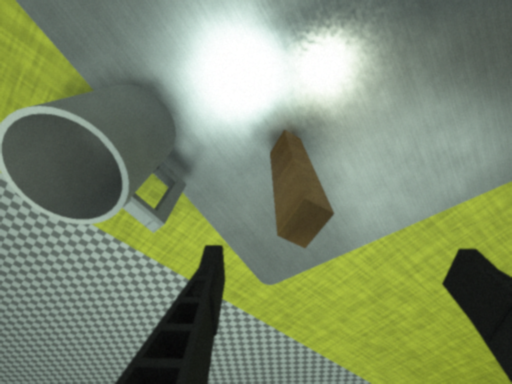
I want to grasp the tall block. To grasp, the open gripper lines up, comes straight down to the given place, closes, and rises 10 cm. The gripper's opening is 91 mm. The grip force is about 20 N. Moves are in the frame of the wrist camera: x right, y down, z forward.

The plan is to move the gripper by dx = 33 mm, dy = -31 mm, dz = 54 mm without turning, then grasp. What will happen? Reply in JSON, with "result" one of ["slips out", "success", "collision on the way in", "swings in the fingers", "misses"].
{"result": "collision on the way in"}

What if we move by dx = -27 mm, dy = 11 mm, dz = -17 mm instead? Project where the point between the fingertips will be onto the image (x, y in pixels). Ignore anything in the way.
(271, 309)

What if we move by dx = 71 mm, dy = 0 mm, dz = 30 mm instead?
(455, 249)

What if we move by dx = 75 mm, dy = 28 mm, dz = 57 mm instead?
(428, 284)

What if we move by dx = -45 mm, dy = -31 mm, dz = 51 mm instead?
(234, 190)

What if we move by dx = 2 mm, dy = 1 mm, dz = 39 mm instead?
(318, 246)

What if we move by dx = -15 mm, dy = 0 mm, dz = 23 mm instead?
(291, 251)

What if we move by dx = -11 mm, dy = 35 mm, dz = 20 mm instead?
(300, 326)

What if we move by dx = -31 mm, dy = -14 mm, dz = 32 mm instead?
(259, 221)
